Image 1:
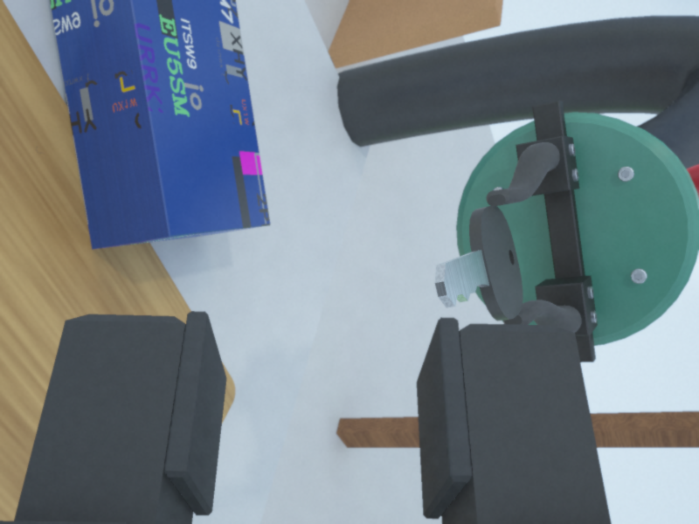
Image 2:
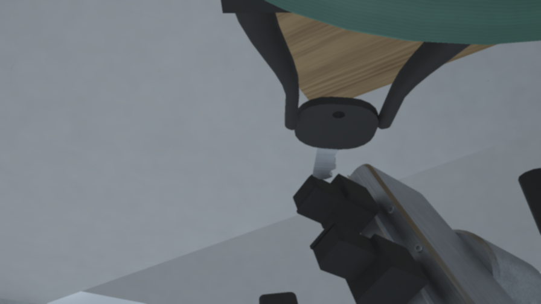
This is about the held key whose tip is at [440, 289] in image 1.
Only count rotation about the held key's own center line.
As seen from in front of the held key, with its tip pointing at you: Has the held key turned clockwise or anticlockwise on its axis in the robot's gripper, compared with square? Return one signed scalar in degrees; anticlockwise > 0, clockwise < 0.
5
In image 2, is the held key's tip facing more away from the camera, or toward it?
away
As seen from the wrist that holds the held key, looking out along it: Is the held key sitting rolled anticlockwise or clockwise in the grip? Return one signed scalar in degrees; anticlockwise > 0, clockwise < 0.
-5
